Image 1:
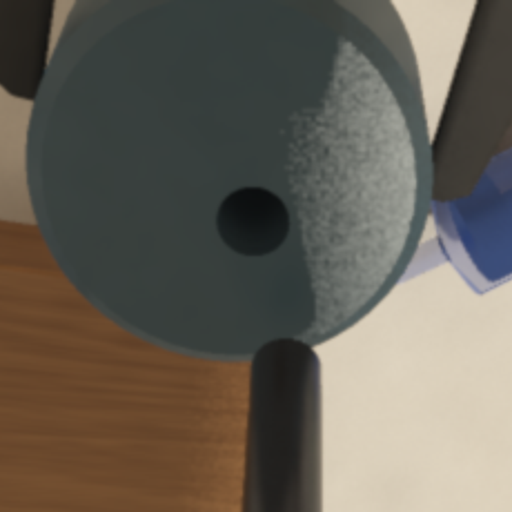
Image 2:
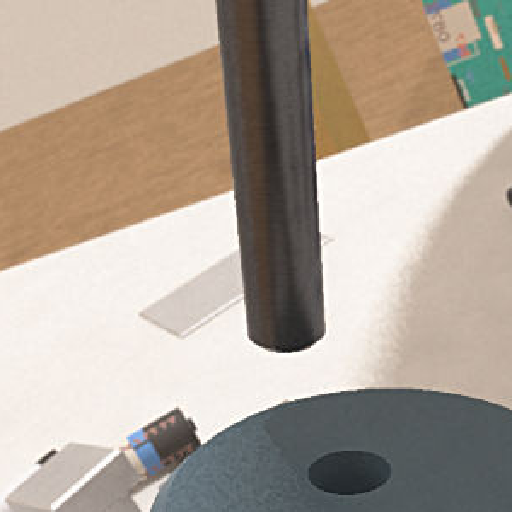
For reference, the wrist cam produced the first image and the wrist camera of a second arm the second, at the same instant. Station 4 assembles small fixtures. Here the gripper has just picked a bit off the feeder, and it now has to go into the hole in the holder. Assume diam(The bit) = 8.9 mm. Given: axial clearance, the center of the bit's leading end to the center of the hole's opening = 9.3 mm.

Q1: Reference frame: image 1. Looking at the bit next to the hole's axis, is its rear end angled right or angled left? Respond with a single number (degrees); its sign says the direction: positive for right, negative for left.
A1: 0
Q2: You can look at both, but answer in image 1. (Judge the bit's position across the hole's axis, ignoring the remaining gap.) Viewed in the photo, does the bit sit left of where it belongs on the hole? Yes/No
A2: No
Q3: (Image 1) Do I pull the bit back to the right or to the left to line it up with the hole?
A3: left
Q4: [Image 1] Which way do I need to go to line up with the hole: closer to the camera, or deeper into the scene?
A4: Closer to the camera.
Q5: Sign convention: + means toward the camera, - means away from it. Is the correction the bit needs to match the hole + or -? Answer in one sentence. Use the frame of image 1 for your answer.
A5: The correction is +.
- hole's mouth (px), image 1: (253, 221)
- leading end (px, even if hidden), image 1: (286, 366)
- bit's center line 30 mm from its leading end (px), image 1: (282, 499)
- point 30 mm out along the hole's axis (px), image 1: (244, 336)
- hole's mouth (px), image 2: (349, 471)
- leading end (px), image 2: (287, 339)
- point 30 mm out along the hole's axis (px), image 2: (336, 205)
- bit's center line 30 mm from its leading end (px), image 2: (266, 68)
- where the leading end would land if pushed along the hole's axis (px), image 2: (292, 410)
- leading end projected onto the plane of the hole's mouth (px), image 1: (287, 331)
